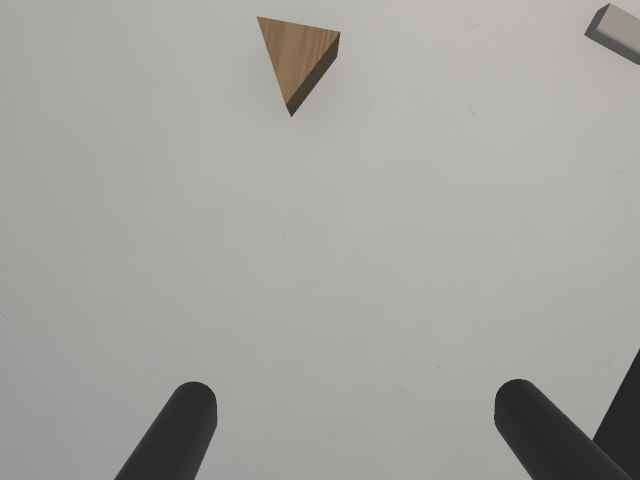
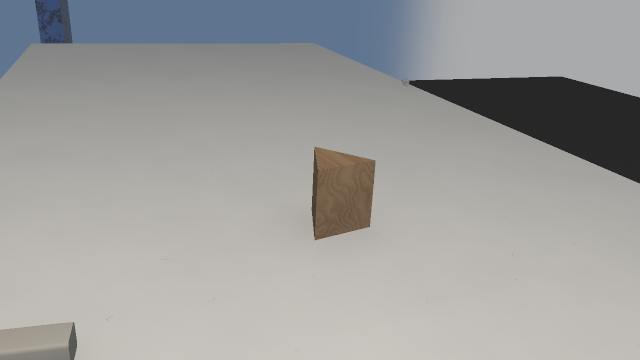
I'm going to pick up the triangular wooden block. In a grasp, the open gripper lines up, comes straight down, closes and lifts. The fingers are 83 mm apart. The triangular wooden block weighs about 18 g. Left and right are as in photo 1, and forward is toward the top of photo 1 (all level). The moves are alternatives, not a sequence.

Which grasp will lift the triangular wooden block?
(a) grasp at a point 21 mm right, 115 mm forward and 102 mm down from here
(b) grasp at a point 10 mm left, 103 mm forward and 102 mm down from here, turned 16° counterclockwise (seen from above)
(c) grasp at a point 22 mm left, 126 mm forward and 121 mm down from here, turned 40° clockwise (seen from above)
(c)

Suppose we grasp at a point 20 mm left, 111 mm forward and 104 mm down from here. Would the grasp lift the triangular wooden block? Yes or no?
No

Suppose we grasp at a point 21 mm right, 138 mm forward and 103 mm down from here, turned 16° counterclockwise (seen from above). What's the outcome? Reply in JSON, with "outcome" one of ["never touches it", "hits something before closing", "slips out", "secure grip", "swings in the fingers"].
{"outcome": "hits something before closing"}

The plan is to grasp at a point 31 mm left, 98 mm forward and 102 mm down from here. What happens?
A finger catches its edge, and pushes it aside.

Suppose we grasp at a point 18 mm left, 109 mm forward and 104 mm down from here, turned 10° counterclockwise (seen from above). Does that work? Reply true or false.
false

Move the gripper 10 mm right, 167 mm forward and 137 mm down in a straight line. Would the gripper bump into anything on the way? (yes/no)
yes
